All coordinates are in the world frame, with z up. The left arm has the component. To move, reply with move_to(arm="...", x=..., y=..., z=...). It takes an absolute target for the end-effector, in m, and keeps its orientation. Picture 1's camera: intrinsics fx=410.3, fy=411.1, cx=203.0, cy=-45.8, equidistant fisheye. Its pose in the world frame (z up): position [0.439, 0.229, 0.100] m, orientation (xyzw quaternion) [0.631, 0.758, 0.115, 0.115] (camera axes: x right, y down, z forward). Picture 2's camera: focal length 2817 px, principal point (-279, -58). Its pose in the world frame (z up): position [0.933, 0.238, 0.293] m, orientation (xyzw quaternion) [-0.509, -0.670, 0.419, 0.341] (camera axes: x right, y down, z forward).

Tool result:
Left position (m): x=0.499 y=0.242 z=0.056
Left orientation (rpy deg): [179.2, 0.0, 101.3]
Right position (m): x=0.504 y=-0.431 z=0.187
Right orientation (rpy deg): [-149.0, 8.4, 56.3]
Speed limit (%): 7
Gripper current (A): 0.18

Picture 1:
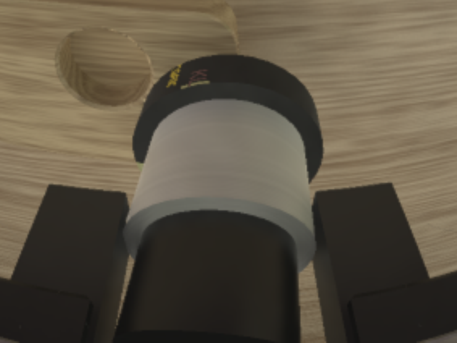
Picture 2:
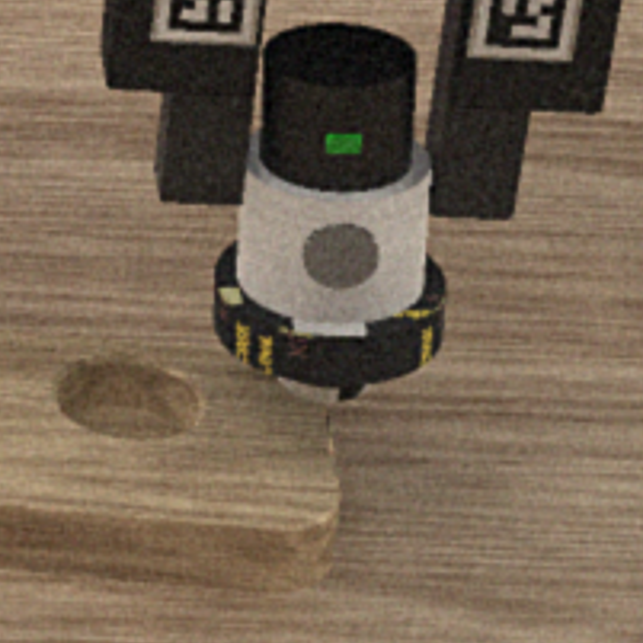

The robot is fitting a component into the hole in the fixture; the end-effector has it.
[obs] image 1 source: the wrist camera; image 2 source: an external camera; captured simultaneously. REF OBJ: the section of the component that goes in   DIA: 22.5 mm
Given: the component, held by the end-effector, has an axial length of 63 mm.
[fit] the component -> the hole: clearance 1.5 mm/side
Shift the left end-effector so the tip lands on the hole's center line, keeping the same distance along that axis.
move_to(arm="left", x=0.503, y=0.209, z=0.056)

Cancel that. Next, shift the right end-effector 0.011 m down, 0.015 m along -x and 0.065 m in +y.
move_to(arm="right", x=0.489, y=-0.366, z=0.176)
